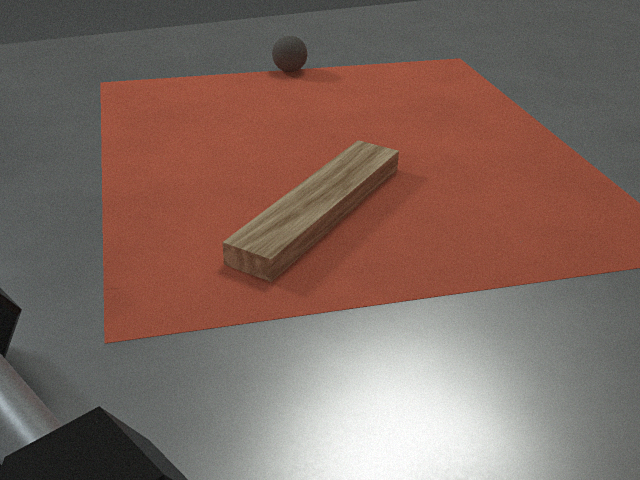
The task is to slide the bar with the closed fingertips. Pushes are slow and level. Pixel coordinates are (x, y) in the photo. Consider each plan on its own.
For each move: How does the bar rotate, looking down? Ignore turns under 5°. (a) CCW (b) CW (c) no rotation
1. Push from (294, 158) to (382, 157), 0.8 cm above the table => b
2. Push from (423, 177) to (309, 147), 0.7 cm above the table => a
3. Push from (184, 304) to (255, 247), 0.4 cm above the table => c
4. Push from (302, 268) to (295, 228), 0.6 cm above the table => b
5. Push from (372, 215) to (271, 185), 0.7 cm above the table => a
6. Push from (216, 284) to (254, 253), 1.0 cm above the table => c
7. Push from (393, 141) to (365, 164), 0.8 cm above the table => c
